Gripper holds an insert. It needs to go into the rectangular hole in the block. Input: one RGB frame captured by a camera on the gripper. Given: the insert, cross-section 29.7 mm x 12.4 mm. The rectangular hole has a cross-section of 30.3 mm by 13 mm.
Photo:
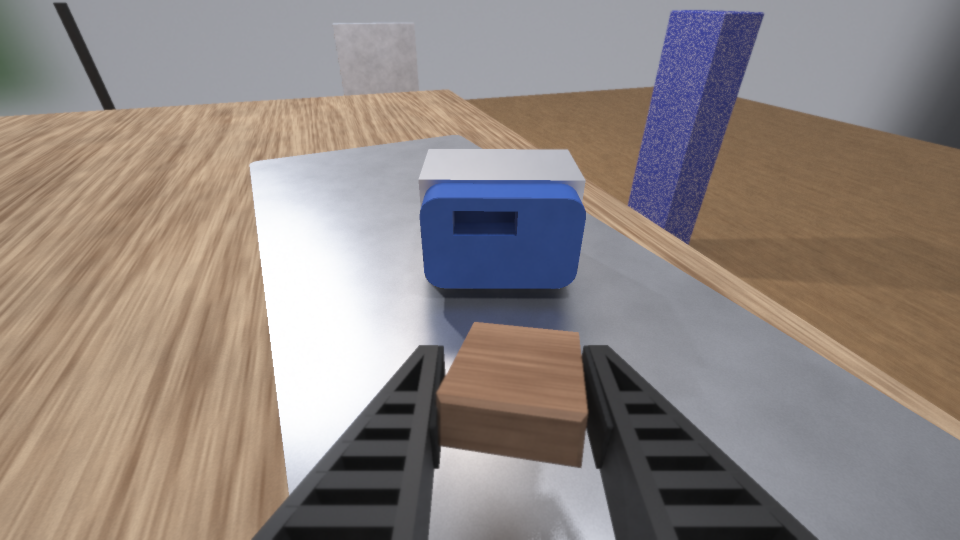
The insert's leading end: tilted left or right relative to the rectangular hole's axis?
right
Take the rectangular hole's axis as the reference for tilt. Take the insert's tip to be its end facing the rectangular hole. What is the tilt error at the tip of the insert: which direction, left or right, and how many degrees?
Right, 9.0°
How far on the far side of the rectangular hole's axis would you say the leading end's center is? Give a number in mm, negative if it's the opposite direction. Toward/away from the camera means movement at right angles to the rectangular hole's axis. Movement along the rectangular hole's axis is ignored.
-3.4
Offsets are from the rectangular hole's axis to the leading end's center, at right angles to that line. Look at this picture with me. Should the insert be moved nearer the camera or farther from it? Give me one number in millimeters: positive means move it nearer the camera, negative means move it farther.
-3.4 mm
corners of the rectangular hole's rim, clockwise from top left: (452, 211), (518, 211), (516, 236), (453, 235)
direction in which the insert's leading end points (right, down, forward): [0.18, -0.25, 0.95]
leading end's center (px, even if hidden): (524, 345)
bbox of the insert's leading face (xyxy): [477, 324, 573, 366]
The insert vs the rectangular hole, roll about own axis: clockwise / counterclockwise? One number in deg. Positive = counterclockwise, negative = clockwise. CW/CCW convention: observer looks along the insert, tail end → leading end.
0.3
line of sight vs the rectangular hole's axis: 27.3°
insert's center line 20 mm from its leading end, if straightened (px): (531, 401)
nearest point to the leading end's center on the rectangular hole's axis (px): (488, 355)
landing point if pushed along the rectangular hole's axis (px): (507, 215)
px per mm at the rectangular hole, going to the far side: 1.9
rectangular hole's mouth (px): (485, 223)
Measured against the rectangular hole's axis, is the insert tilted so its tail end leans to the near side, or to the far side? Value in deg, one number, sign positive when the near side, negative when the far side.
19.5
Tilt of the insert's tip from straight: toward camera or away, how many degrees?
Away, 19.5°
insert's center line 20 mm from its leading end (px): (517, 380)
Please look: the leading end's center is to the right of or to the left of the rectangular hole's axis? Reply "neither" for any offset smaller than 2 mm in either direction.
right
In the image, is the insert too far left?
No
